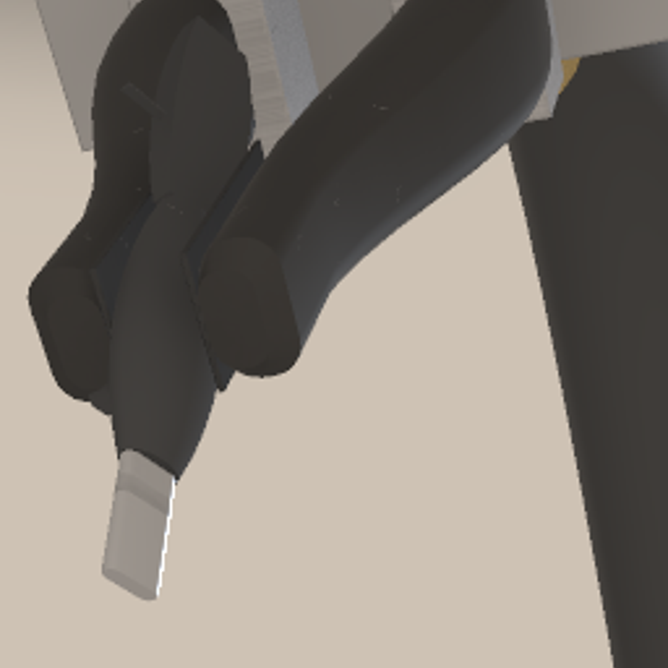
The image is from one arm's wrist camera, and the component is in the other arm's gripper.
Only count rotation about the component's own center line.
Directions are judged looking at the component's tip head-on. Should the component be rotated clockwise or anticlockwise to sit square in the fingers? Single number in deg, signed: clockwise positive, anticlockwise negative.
26.5
